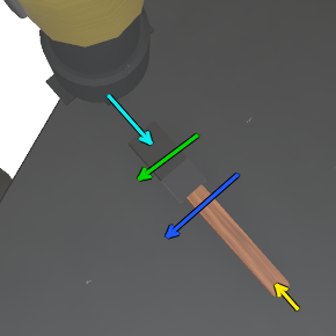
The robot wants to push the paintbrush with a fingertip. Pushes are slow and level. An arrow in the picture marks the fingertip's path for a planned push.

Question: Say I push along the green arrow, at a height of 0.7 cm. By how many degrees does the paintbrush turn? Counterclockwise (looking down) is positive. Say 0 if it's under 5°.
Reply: 26
